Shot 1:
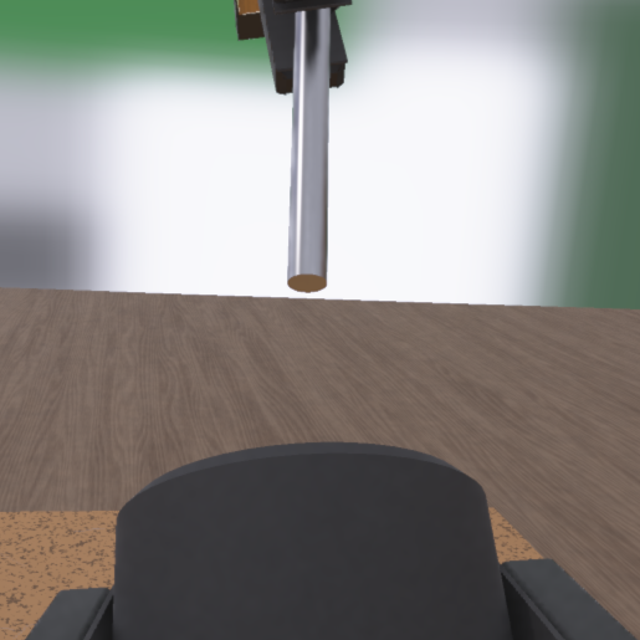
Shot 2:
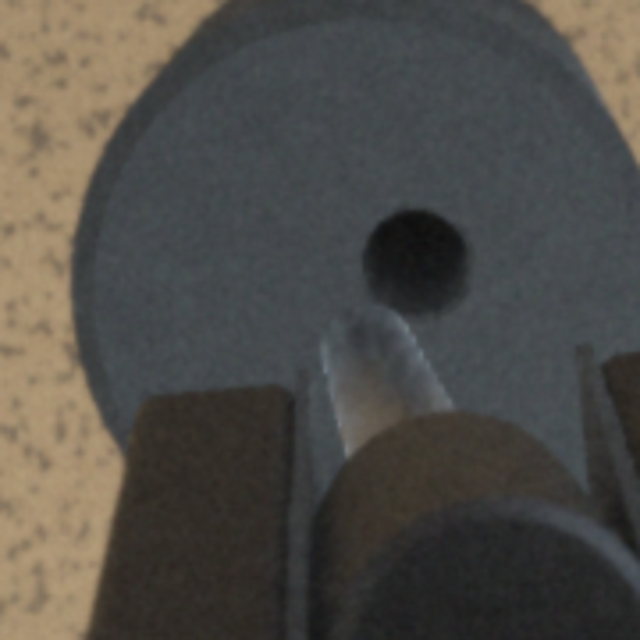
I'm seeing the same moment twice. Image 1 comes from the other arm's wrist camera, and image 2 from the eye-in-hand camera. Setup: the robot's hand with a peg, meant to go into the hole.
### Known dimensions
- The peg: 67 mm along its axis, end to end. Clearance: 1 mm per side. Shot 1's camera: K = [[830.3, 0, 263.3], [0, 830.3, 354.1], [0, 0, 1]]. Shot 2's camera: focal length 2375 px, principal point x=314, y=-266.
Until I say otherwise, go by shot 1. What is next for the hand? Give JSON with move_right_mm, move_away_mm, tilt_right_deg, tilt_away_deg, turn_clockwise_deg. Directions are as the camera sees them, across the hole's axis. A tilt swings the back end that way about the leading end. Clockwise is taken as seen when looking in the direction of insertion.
{"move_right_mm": -1.3, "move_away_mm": -2.6, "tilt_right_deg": -6, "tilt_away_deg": 5, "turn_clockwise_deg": 0}
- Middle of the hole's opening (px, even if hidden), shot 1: x=315, y=494
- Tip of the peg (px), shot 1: x=307, y=283
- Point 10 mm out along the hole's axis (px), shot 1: x=308, y=412
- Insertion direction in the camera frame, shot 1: [0.05, 0.88, -0.48]
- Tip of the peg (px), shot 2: x=368, y=352
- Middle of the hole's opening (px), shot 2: x=415, y=263
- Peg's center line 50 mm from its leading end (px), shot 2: x=450, y=552
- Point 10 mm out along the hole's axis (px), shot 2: x=415, y=296
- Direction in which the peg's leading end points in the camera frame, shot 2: [-0.04, 0.12, 0.99]
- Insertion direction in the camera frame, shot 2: [0.04, 0.01, 1.00]
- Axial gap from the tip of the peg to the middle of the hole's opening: 0.030 m
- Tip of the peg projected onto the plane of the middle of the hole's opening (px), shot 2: x=377, y=246
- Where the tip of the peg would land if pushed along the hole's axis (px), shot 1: x=327, y=500
